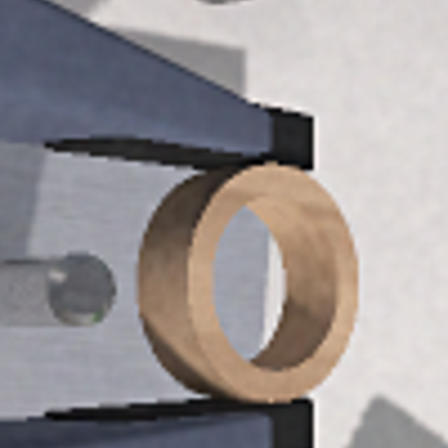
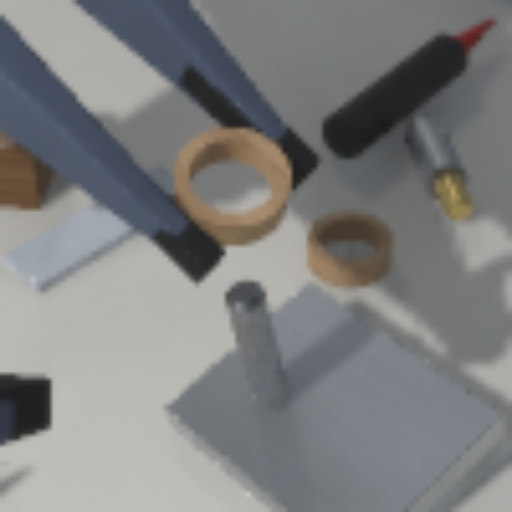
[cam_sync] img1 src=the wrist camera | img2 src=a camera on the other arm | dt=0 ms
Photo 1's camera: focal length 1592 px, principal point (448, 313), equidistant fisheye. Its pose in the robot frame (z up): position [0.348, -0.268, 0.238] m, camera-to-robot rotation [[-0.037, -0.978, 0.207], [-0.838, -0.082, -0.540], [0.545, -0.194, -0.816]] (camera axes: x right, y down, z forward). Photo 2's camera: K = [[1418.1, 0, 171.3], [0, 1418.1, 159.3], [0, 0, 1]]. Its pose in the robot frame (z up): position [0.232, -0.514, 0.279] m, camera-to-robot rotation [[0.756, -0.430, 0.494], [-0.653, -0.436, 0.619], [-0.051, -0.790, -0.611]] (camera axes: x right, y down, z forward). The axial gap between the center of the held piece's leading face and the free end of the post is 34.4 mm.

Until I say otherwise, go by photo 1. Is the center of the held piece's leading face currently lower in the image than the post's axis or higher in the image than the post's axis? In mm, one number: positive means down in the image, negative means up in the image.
0
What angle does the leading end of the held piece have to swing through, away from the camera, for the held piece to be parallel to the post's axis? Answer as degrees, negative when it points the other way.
17
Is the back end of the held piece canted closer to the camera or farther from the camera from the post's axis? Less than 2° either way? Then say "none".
Farther
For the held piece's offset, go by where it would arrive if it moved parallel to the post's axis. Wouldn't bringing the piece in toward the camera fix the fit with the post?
Yes
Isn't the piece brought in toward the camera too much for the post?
No
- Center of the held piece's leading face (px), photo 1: (223, 284)
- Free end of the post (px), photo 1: (85, 290)
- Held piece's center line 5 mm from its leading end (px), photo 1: (255, 283)
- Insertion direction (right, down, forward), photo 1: [-0.54, 0.00, 0.84]
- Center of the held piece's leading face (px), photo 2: (230, 196)
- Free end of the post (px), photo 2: (243, 291)
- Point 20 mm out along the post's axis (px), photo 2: (229, 235)
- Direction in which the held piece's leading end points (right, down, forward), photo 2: [-0.02, 0.55, 0.84]
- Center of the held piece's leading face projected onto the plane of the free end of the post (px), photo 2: (255, 297)
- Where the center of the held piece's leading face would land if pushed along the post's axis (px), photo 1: (110, 288)
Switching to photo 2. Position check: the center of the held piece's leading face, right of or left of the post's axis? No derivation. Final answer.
Right
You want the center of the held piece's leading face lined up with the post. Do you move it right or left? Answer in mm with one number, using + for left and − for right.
2
